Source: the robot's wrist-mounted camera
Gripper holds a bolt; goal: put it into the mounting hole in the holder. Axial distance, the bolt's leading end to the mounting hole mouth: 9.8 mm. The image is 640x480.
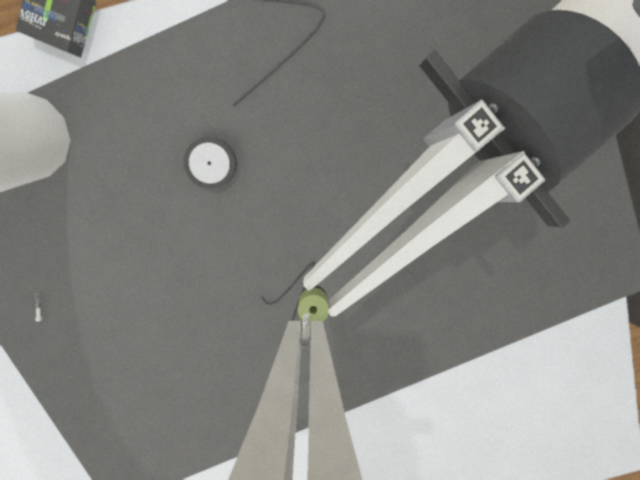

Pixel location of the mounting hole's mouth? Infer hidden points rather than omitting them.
(313, 310)
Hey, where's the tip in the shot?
(306, 316)
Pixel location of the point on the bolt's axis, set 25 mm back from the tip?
(305, 342)
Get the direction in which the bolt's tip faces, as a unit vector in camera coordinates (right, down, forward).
[-0.01, -0.25, 0.97]
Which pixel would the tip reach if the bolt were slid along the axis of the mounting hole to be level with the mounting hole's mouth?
(307, 310)
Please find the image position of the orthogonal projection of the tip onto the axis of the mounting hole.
(313, 315)
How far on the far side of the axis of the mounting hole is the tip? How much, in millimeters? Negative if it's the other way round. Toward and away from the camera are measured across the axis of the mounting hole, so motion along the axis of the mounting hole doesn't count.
0
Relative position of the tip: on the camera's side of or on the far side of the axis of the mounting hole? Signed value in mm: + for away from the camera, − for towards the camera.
0
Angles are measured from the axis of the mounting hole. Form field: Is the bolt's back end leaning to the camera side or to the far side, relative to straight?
The back end leans 9° to the far side.
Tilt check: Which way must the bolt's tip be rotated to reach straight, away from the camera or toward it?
The tip must be rotated 9° away from the camera.
